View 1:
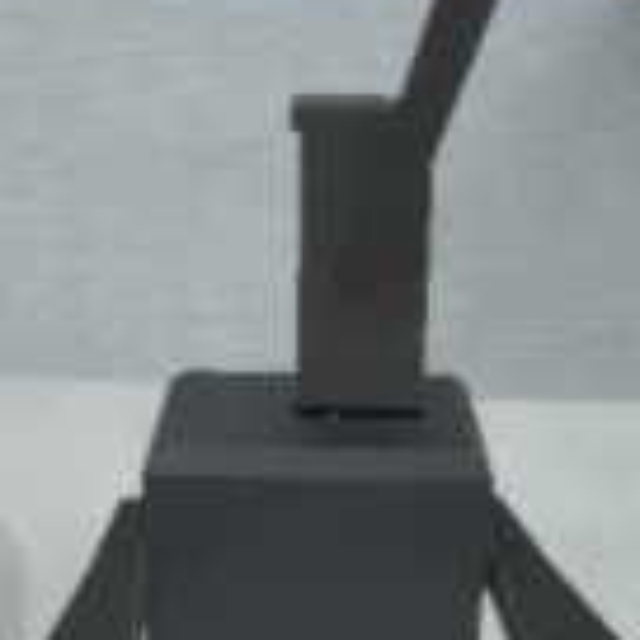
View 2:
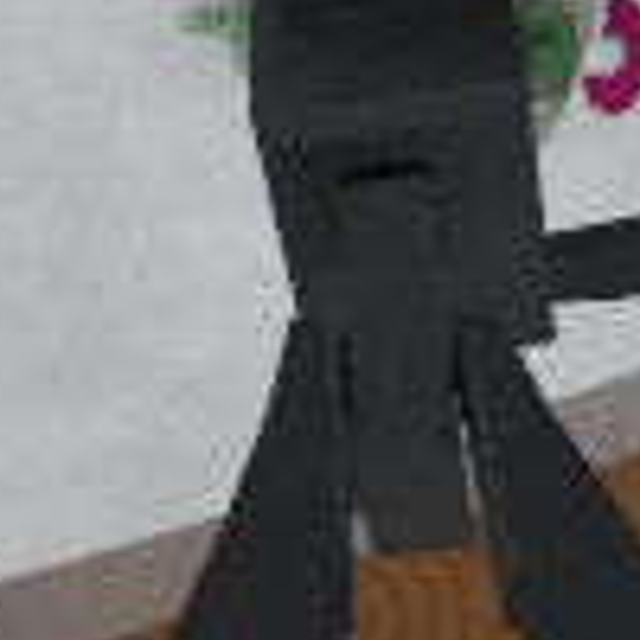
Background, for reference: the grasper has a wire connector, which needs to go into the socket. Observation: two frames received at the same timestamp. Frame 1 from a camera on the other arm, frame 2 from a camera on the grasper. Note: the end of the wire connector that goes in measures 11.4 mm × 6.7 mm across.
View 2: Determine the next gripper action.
It's lined up and straight, so slide it straight in.

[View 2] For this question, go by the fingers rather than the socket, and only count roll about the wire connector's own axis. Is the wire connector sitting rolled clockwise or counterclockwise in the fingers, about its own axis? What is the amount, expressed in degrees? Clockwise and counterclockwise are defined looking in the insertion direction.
counterclockwise, 10.1 degrees
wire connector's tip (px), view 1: [358, 395]
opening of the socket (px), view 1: [358, 403]
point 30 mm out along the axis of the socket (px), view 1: [366, 75]
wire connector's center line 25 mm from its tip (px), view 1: [365, 123]
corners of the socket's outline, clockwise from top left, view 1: [294, 387], [419, 389], [425, 419], [292, 417]
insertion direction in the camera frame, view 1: [0.00, 0.98, 0.21]
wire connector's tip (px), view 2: [394, 229]
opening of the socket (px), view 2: [394, 223]
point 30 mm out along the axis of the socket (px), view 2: [418, 522]
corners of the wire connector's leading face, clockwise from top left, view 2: [341, 181], [427, 169], [445, 275], [362, 286]
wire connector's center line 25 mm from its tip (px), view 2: [413, 474]
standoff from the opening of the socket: 0.8 mm
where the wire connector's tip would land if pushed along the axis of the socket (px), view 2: [393, 223]
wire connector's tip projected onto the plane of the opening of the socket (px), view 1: [358, 403]
